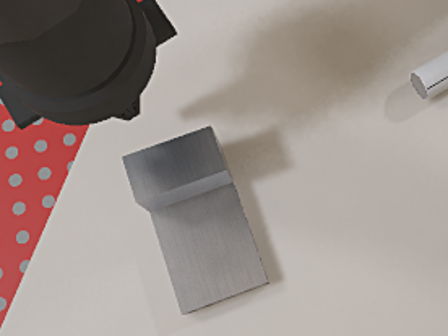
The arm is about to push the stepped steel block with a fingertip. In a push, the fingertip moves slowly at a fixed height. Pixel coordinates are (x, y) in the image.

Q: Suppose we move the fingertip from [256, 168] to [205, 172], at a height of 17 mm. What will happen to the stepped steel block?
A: It slides, and turns counterclockwise by about 20° (seen from above).
